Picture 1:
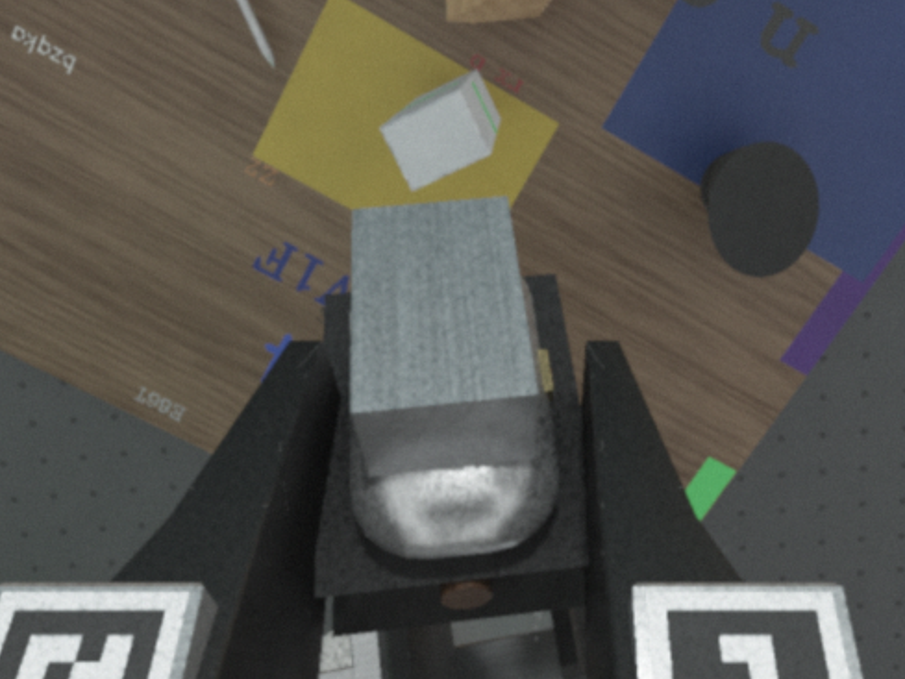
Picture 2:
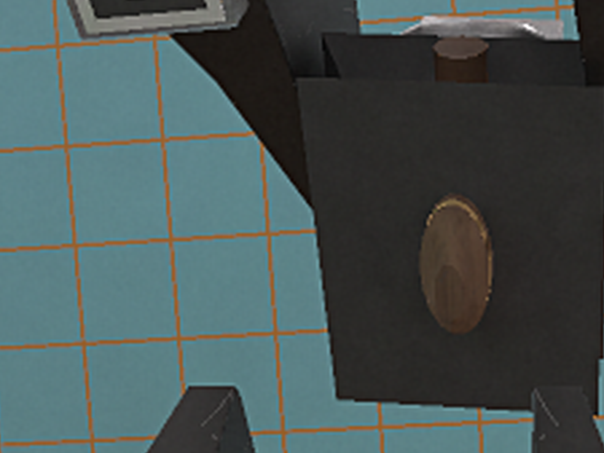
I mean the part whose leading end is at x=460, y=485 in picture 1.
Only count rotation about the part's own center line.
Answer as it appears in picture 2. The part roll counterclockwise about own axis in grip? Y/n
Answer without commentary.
No
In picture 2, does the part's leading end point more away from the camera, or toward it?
Toward
